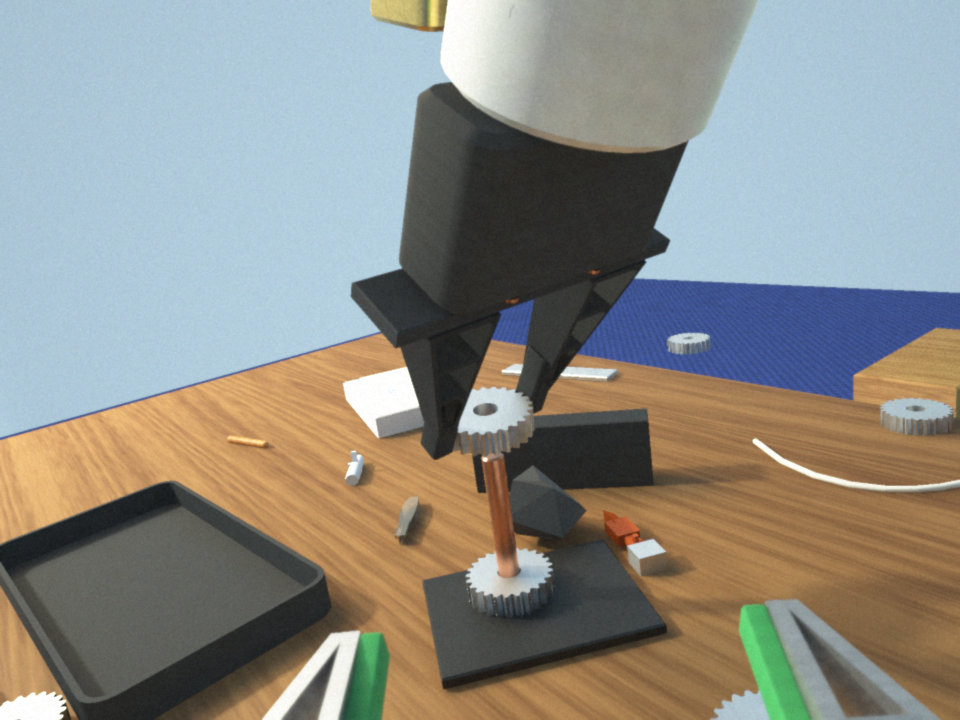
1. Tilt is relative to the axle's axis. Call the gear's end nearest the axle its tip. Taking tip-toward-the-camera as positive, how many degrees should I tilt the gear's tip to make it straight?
11 degrees

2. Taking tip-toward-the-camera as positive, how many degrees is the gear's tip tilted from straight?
-11 degrees
